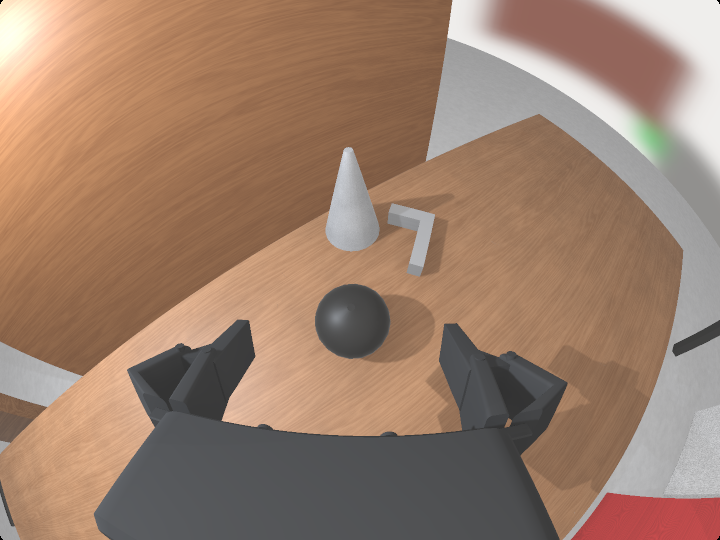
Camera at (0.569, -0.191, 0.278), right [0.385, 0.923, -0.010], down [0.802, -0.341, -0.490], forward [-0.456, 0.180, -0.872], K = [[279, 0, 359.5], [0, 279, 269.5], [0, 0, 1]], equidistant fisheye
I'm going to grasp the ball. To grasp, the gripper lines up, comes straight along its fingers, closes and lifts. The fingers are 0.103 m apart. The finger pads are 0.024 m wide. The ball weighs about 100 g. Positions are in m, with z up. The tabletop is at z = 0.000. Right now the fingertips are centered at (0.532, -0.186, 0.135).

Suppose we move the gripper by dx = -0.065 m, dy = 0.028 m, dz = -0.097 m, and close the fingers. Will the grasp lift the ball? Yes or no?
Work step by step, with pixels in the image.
Open fingertips: (299, 295) and (407, 296)
Their height above the table: 0.039 m
Way in: clear.
The fingers overlap it by 0.047 m from their tips.
Width at the pads: 0.066 m
Once gripped, the pads press on it about 15° from head-on.
Weight: about 100 g
Center of mass: (352, 321)
The pads can hold that.
Answer: Yes

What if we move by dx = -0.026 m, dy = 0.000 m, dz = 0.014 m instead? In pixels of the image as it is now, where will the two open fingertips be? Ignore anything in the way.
(233, 288) and (424, 291)

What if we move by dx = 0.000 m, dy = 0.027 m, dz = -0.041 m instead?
(310, 342) and (458, 341)
